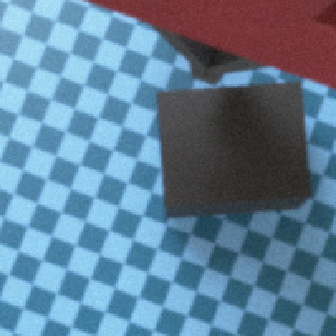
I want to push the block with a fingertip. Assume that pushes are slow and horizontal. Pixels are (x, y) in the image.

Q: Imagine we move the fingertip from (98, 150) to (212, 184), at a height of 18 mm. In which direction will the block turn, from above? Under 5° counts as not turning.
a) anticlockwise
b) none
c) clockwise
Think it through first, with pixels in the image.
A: In the image, it goes mostly right.
The center of mass is at (230, 152).
The push's line passes below the center of mass.
Pushing right, below the center of mass, turns it counterclockwise.
Answer: a
